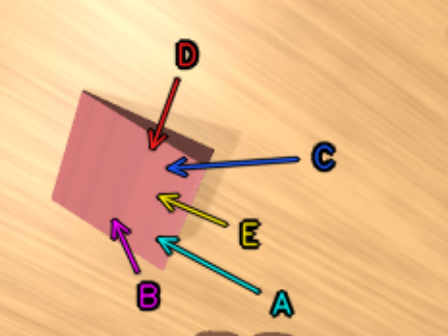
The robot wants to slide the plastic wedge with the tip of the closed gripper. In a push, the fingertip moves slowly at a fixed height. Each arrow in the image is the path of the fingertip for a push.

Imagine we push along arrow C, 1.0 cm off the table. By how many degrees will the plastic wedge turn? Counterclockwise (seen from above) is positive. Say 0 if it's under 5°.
28
